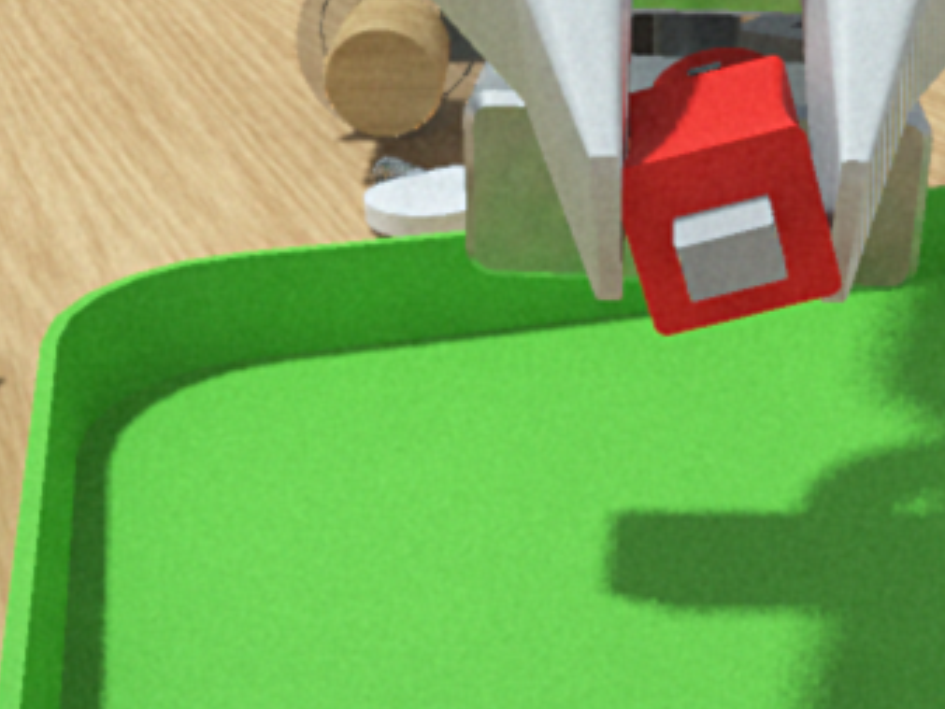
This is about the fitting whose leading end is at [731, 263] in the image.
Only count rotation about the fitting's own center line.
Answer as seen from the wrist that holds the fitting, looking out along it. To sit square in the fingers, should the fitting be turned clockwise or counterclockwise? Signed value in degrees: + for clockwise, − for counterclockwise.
-16
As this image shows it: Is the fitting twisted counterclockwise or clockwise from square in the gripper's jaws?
Counterclockwise
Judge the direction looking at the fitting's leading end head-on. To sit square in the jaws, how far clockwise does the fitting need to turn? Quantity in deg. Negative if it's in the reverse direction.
+16
